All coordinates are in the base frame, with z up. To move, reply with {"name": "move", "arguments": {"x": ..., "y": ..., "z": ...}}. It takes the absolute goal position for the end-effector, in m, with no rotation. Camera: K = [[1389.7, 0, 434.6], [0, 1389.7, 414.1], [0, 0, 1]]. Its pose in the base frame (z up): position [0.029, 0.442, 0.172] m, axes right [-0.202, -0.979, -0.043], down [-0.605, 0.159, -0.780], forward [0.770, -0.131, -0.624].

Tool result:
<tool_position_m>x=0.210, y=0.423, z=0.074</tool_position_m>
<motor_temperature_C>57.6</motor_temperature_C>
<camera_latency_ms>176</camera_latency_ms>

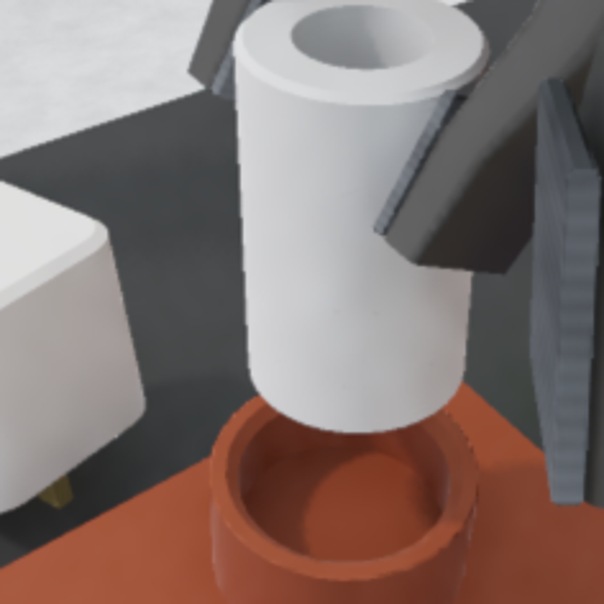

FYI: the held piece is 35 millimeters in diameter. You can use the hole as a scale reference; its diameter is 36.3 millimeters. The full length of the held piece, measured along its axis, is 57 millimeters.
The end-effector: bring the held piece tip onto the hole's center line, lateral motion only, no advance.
{"name": "move", "arguments": {"x": 0.203, "y": 0.425, "z": 0.073}}
